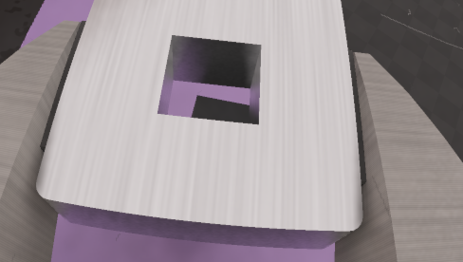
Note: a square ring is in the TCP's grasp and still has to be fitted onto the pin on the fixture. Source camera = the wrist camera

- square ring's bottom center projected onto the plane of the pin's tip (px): x=204, y=128
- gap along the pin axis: 3.7 mm

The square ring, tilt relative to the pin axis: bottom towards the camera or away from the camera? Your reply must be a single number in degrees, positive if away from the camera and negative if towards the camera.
4

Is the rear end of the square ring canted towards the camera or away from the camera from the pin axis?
towards
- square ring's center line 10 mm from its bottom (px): x=211, y=88
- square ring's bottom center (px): x=208, y=118
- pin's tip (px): x=227, y=131
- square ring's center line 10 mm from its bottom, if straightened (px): x=218, y=87

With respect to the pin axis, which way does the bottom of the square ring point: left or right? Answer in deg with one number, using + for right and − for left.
6

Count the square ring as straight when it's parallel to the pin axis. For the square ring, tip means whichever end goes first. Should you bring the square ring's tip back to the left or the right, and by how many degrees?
The left, 6°
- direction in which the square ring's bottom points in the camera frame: [-0.09, 0.57, 0.82]

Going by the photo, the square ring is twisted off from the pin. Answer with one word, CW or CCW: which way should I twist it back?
CW
